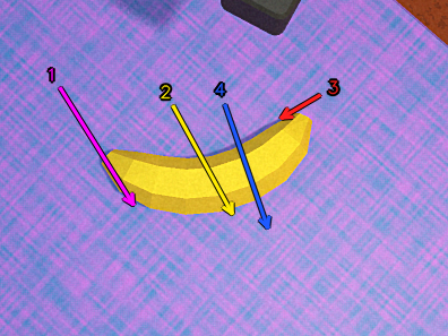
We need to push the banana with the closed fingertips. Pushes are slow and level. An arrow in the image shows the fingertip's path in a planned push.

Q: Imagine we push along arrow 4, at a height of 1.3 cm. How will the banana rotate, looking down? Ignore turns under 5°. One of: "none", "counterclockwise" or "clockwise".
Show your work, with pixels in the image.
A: The push goes from (225, 105) to (267, 227).
In the image, it goes mostly down.
The center of mass is at (213, 172).
The push's line passes right of the center of mass.
Pushing down, right of the center of mass, turns it clockwise.
Answer: clockwise
